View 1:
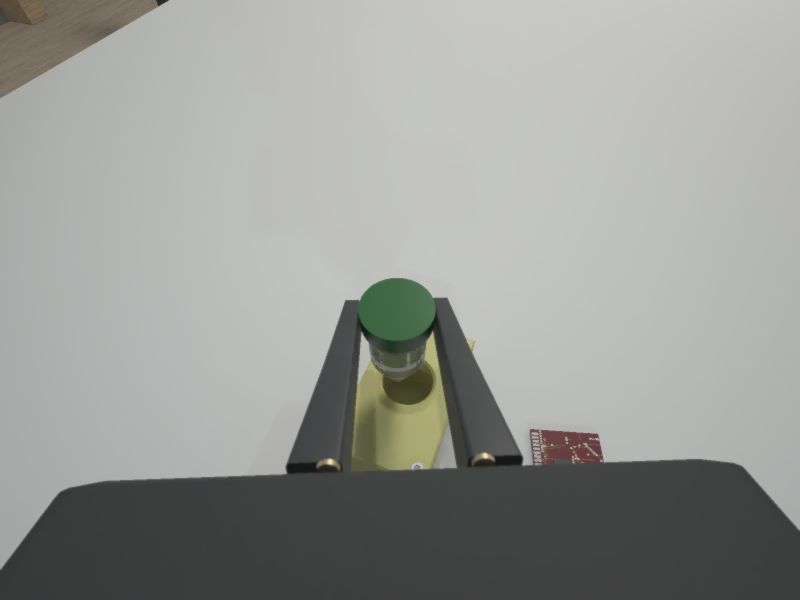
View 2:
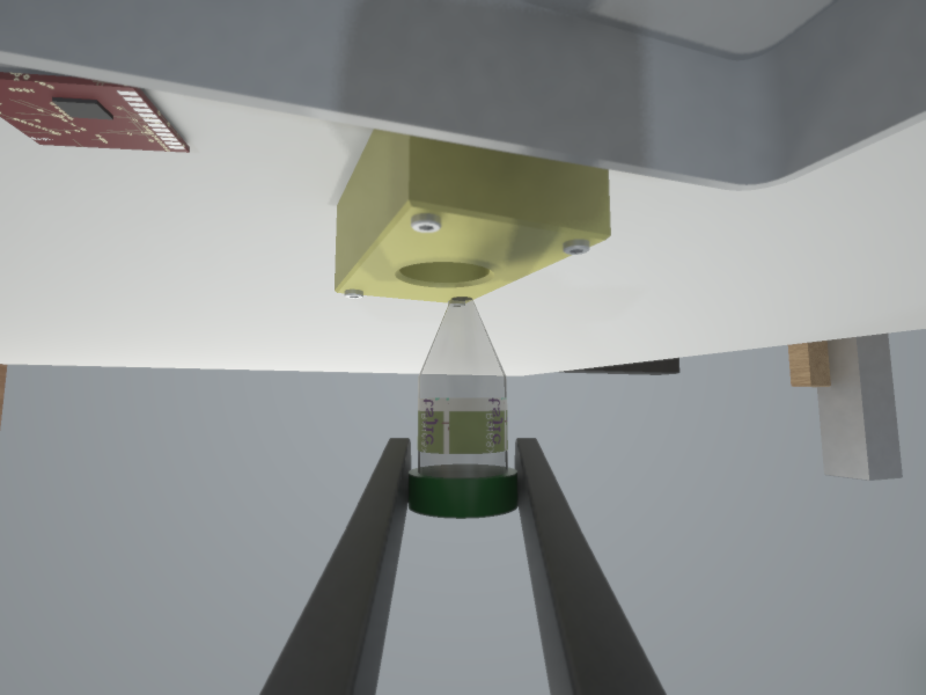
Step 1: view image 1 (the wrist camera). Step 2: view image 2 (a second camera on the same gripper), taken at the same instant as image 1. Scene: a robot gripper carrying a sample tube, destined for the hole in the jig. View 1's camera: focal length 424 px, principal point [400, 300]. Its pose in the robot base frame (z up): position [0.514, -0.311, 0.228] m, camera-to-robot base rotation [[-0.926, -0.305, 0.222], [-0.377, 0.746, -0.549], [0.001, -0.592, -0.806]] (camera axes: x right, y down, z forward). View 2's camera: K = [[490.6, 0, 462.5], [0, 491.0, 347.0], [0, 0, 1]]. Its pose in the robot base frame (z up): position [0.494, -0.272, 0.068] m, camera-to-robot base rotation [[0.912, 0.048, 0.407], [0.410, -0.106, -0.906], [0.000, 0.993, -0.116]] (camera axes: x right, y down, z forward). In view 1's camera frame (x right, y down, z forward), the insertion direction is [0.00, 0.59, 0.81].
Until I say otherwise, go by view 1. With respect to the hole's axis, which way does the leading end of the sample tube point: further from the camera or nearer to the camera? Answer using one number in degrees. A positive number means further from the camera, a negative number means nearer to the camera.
-1

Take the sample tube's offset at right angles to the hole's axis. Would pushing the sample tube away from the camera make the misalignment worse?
No

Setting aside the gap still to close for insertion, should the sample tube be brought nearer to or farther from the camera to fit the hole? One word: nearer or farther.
farther

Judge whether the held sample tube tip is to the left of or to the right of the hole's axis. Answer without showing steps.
Left

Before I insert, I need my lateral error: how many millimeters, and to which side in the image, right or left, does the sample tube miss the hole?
4.9 mm, left

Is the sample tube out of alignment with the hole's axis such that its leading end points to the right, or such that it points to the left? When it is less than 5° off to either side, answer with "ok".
ok
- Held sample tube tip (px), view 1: [398, 375]
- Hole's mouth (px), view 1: [407, 379]
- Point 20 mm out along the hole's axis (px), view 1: [408, 360]
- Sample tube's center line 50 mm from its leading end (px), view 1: [397, 318]
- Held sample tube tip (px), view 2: [461, 298]
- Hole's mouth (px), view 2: [444, 276]
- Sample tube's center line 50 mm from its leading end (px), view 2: [462, 477]
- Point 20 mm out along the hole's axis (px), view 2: [444, 344]
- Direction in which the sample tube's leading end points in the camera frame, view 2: [-0.01, -0.99, 0.11]
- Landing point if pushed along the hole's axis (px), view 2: [461, 275]
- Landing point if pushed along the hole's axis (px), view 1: [398, 381]
